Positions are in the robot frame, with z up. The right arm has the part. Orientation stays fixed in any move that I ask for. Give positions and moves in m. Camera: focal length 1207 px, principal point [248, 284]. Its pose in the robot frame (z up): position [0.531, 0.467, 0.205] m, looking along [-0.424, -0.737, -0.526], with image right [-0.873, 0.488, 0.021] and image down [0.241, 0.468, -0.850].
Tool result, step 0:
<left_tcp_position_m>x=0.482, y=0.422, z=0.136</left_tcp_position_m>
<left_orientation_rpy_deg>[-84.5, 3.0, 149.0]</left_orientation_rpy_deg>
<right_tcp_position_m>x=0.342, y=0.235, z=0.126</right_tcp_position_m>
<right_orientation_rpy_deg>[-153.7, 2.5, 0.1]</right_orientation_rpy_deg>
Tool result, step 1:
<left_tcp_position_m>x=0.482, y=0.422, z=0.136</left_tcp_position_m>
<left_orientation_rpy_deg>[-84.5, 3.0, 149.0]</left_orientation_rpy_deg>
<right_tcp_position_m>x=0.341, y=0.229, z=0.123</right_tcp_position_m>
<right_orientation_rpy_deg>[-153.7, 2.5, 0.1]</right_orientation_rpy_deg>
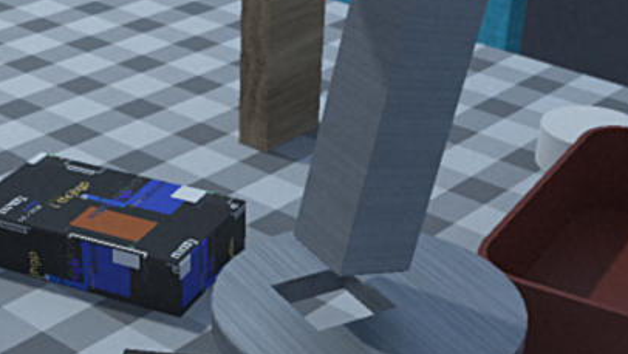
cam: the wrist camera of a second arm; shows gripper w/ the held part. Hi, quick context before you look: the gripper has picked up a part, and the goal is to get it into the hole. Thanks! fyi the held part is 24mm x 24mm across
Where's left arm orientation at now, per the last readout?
[-84.5, 3.0, 149.0]

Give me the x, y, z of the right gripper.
x=0.341, y=0.229, z=0.123
